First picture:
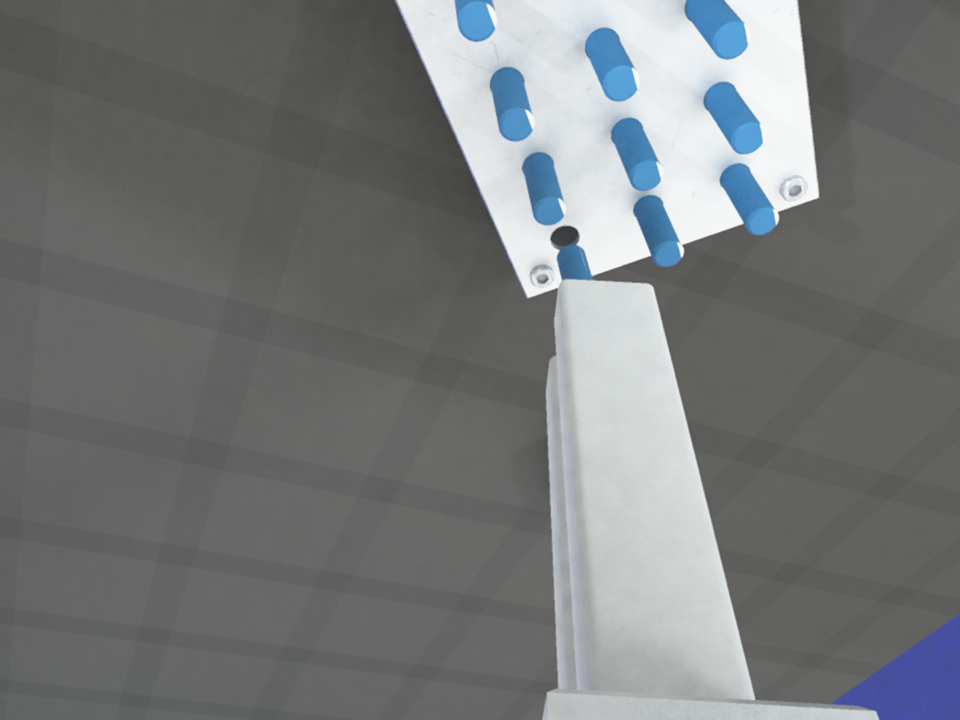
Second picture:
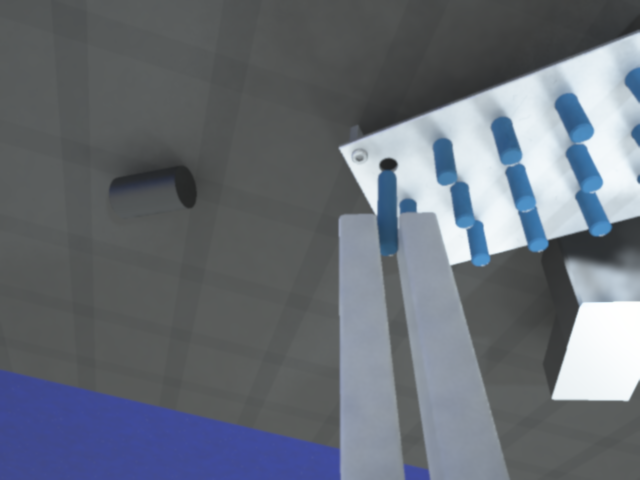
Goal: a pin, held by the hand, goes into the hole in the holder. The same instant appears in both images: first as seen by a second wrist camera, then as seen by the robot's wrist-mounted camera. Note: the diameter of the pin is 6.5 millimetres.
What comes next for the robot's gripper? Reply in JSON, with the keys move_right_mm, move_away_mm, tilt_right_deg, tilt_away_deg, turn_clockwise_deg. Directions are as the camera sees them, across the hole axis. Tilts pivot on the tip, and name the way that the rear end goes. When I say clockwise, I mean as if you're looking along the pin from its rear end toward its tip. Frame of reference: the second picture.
{"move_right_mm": 0.5, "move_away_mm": -0.4, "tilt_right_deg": 0, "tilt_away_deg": 0, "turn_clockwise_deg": 0}
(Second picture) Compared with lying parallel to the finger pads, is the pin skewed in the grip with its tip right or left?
Right
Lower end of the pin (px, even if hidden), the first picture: (570, 255)
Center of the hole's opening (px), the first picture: (565, 238)
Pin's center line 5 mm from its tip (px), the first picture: (574, 268)
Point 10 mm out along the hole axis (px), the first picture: (571, 263)
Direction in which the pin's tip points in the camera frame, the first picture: [-0.07, -0.67, 0.74]
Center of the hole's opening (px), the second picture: (388, 165)
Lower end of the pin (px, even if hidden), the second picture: (387, 177)
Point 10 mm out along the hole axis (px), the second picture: (388, 182)
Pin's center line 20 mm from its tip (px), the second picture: (387, 214)
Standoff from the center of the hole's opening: 6.2 mm
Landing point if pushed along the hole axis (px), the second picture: (387, 166)
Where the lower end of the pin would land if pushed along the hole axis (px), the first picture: (566, 239)
